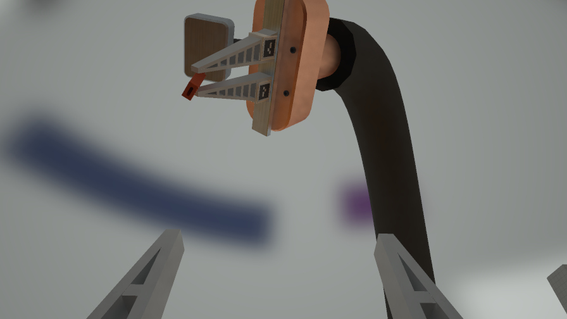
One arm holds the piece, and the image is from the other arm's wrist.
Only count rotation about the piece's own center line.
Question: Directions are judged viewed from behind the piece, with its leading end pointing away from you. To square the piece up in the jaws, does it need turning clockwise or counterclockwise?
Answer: Clockwise
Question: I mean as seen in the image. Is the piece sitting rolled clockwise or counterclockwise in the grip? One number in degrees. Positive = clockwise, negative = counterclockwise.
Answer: 28
